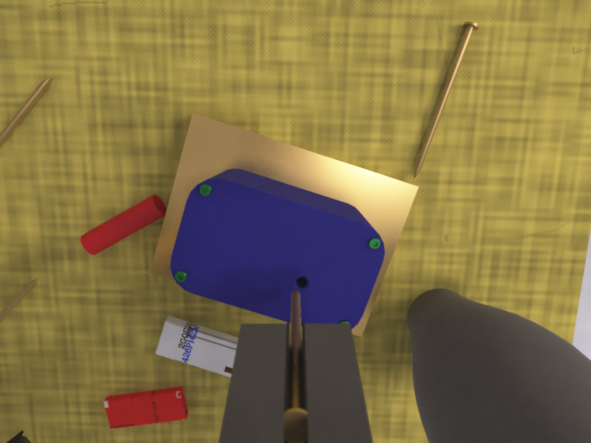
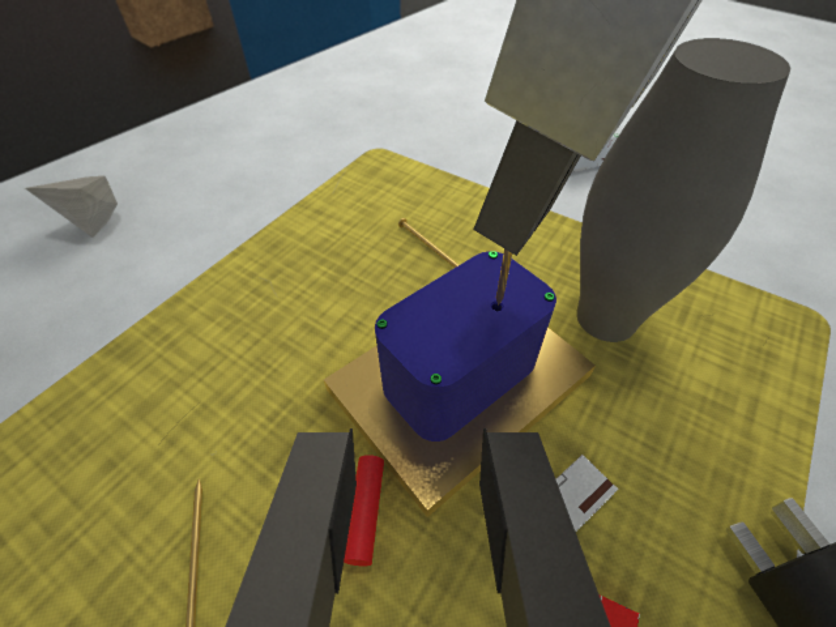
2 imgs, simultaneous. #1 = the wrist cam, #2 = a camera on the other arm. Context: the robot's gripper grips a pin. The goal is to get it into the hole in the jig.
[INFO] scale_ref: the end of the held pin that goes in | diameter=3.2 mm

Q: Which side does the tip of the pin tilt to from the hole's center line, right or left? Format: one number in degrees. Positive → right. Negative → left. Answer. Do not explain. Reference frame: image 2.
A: 0
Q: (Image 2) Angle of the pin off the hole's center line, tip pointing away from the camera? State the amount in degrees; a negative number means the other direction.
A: 0
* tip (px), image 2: [498, 305]
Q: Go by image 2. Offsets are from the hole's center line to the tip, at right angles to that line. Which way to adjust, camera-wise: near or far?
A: Far.
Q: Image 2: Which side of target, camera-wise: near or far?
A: Near.
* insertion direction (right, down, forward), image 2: [0.01, 0.64, 0.77]
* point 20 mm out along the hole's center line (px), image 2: [503, 272]
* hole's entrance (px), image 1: [301, 283]
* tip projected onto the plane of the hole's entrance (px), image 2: [497, 310]
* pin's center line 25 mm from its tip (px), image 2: [506, 261]
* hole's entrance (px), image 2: [497, 306]
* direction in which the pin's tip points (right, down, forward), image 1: [0.00, -0.19, 0.98]
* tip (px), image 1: [295, 290]
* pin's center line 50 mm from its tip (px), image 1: [295, 363]
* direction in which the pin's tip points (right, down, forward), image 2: [0.01, 0.64, 0.77]
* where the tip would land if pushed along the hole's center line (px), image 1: [295, 286]
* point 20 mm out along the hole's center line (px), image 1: [302, 304]
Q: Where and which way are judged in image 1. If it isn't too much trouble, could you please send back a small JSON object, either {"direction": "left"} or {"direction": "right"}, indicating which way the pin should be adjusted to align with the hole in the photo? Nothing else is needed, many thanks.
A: {"direction": "right"}
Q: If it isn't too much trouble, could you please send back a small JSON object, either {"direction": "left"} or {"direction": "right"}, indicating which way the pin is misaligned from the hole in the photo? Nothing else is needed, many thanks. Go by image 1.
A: {"direction": "left"}
